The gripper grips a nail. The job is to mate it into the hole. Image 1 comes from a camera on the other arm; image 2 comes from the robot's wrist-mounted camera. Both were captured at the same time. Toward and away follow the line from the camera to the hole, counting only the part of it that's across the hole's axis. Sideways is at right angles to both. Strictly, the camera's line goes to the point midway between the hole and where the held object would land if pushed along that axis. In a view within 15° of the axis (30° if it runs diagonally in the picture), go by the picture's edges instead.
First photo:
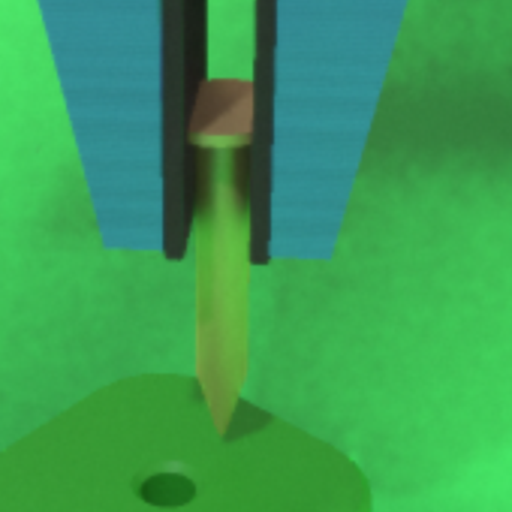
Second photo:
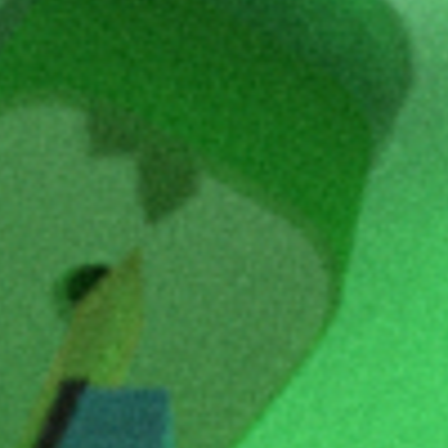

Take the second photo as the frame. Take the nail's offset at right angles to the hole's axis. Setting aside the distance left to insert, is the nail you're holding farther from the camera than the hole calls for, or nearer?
Nearer
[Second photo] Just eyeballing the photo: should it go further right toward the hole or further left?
It should go further left.
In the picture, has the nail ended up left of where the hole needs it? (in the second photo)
No
